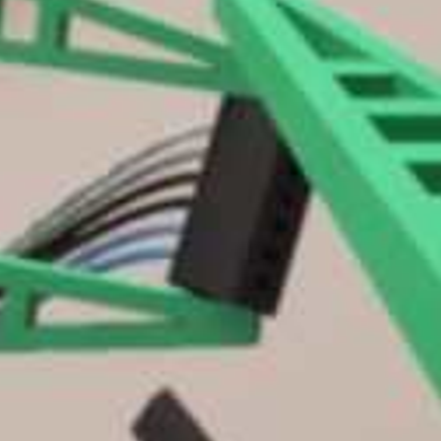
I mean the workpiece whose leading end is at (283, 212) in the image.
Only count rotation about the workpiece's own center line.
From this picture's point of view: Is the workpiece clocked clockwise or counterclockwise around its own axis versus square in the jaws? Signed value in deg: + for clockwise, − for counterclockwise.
13
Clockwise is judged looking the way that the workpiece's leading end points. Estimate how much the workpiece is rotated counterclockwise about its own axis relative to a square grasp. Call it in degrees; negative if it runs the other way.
13
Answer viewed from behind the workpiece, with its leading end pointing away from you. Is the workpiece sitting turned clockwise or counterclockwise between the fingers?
counterclockwise
